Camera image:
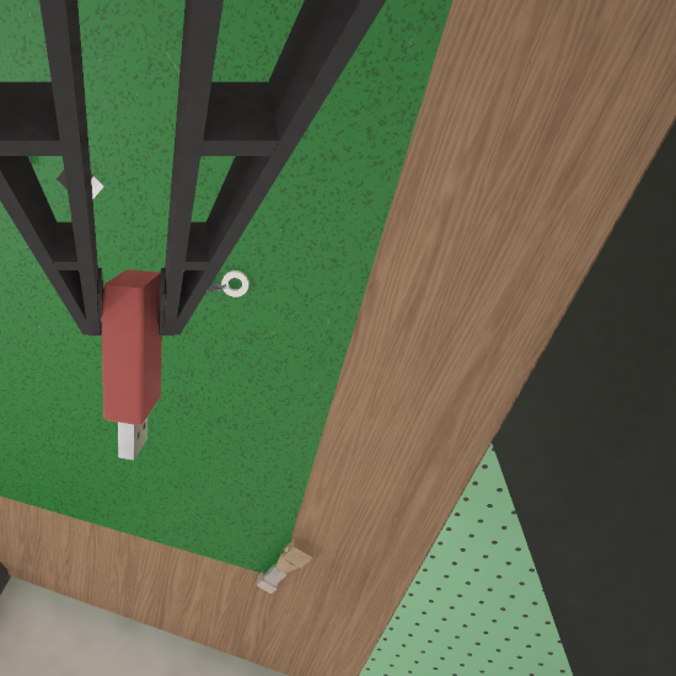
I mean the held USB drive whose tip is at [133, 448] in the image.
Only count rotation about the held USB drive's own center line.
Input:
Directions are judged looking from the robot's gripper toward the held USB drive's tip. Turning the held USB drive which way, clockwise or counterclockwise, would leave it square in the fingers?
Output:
Counterclockwise
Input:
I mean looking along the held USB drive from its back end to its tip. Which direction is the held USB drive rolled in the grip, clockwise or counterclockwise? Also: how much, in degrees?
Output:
Clockwise, 18 degrees
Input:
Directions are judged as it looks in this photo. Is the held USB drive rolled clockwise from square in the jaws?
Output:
Yes
